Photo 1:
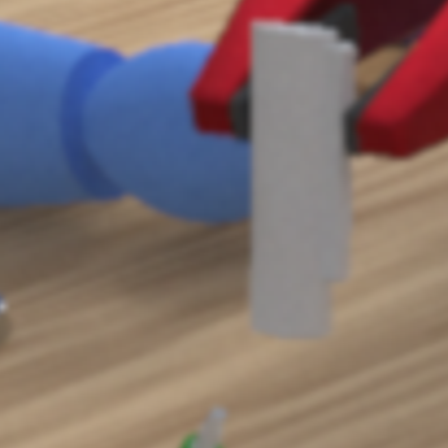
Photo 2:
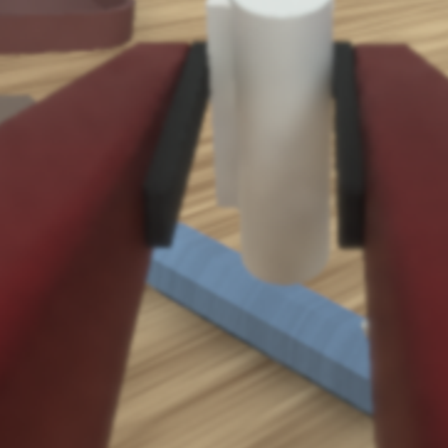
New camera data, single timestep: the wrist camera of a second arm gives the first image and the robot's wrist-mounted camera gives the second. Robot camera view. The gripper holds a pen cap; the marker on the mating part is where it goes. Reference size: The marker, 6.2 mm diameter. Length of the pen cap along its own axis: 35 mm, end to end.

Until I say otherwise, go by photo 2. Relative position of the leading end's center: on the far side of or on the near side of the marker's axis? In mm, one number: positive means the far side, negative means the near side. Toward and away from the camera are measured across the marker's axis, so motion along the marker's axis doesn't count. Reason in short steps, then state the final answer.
Photo 2: leading end at [285, 253], marker at [368, 321]
Photo 1: leading end at [291, 331], marker at [219, 412]
Let g be the gap along the axis, d the offset away from photo 2's camera, and s the offset to the right in photo 2
s ≈ -4.2 mm
In photo 2 it looks 10.8 mm out along the axis: 0.87 g + 0.49 d + 0.01 s = 10.8
In photo 1 it looks 12.9 mm out along the axis: 0.77 g - 0.64 d - 0.03 s = 12.9
Solving: g = 14.1 mm, d = -3.0 mm
So: -3.0

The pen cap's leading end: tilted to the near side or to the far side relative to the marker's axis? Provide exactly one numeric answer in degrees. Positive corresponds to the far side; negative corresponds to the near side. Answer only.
26

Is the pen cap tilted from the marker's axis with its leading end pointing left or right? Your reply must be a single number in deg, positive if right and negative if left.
-21
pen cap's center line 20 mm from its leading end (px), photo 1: [293, 163]
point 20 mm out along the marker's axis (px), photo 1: [270, 294]
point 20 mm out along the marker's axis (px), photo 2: [287, 180]
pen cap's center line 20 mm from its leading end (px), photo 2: [283, 112]
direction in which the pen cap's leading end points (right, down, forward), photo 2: [0.00, 0.86, 0.51]
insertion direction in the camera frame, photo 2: [0.46, 0.86, 0.20]
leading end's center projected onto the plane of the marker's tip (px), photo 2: [343, 353]
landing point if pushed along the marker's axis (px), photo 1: [255, 412]
